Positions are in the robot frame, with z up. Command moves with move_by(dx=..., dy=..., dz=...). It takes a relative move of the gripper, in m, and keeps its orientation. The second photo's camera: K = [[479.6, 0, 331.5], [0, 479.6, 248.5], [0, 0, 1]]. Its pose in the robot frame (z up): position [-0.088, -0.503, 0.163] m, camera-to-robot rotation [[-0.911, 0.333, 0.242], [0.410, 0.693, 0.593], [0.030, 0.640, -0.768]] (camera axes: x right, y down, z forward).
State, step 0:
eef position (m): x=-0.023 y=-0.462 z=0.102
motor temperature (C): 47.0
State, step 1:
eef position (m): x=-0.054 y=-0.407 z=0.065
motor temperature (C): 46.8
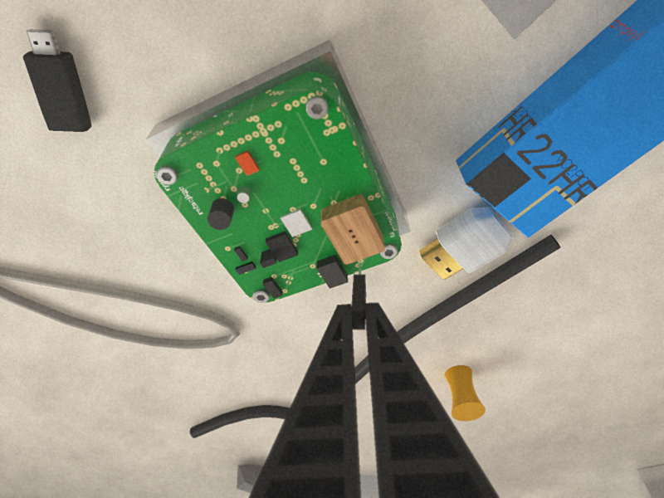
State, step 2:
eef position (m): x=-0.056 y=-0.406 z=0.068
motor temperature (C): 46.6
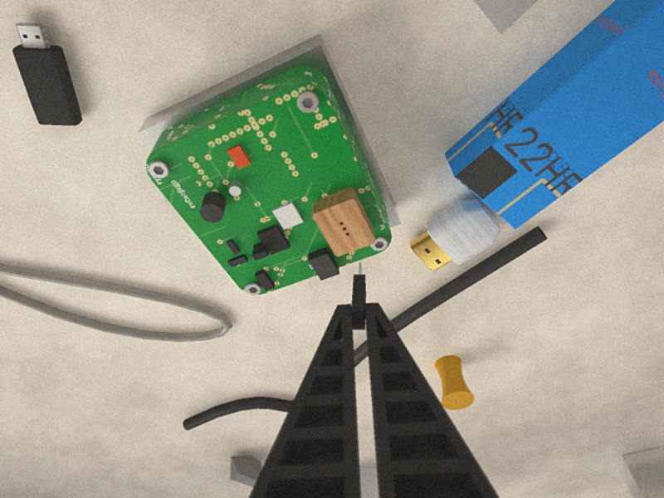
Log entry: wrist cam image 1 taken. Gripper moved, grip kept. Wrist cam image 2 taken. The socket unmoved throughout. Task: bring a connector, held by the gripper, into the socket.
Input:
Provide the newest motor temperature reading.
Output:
46.6 C
